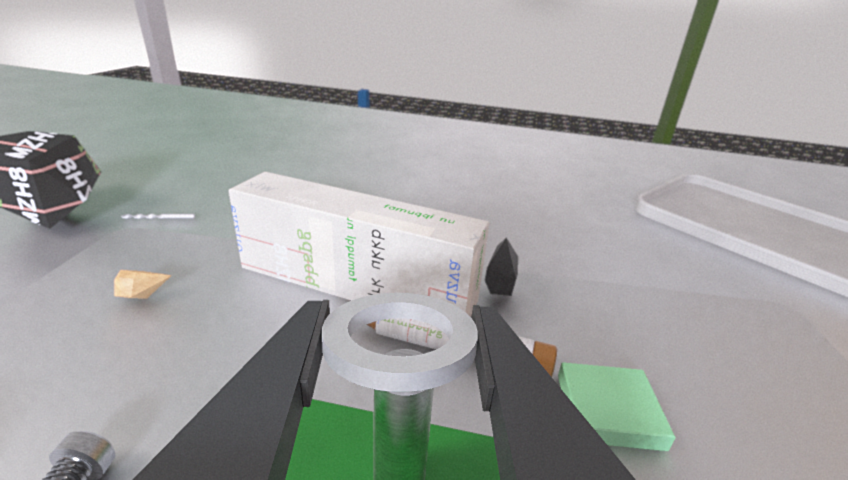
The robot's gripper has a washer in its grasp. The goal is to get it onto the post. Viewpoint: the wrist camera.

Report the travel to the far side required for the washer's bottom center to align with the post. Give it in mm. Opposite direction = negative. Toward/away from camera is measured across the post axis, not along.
+5

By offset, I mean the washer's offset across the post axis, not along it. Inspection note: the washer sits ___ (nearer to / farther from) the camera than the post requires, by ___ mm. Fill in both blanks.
Nearer to, 5 mm

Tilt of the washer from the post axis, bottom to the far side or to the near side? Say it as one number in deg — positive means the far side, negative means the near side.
-11.0

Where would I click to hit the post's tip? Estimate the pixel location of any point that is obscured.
(404, 370)

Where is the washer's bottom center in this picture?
(400, 343)

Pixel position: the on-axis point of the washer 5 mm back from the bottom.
(400, 327)

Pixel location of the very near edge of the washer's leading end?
(397, 392)

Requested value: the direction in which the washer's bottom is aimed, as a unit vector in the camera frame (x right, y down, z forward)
[-0.05, 0.94, 0.33]

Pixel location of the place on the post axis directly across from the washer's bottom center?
(406, 331)

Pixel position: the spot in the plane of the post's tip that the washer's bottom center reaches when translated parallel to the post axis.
(398, 383)

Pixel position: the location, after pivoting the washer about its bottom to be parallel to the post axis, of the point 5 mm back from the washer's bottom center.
(400, 329)

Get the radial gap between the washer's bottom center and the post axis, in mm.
5 mm
